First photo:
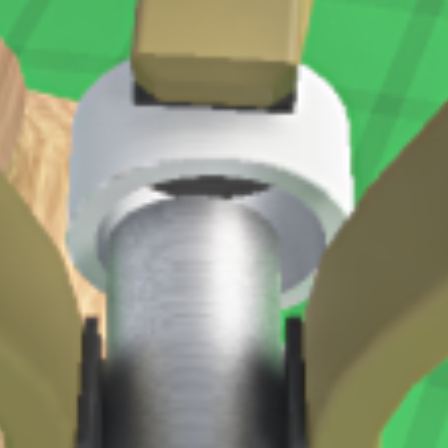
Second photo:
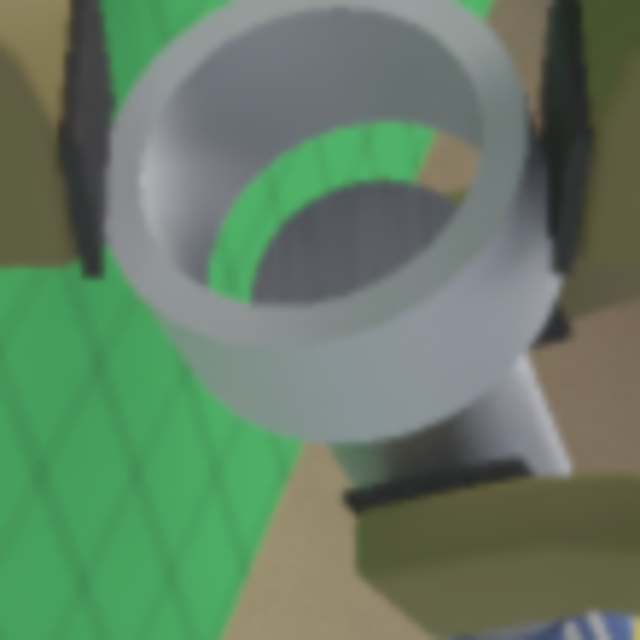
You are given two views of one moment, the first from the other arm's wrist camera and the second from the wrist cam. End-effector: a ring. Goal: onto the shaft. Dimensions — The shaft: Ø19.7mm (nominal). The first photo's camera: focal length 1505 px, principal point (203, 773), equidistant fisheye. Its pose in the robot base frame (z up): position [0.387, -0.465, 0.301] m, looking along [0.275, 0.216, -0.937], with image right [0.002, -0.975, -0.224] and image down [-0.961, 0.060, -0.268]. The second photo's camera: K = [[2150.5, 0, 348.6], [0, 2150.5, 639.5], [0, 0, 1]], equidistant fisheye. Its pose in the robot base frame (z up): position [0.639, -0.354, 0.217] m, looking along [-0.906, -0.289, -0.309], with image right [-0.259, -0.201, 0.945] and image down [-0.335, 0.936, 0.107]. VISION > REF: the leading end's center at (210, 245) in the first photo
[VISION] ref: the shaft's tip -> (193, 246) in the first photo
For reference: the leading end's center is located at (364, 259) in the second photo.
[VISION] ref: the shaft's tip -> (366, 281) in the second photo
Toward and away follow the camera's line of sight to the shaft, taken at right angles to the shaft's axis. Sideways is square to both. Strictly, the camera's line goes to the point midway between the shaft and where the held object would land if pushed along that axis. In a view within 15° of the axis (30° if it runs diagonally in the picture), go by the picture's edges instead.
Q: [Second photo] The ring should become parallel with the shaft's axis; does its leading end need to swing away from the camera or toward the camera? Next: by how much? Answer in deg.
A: 0 degrees
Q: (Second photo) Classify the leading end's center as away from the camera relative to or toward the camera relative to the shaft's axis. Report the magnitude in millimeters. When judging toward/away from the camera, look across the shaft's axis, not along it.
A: Away, 1.8 mm
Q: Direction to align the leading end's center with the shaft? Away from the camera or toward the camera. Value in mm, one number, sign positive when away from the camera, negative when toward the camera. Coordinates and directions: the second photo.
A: -1.8
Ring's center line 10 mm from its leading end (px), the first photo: (210, 178)
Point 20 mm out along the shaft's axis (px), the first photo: (194, 117)
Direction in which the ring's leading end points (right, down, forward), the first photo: [0.00, 0.96, -0.27]
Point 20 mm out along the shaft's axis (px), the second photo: (299, 151)
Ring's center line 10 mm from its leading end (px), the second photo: (332, 197)
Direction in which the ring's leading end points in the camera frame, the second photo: [0.25, 0.33, 0.91]
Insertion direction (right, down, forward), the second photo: [0.25, 0.33, 0.91]
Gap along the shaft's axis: 0.2 mm
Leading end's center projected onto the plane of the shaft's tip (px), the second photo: (364, 260)
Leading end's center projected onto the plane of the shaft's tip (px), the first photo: (210, 247)
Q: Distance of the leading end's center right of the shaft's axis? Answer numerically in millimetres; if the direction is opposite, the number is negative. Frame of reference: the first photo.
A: +1.9
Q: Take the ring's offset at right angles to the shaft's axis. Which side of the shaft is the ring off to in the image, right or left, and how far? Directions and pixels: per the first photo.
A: Right, 1.9 mm
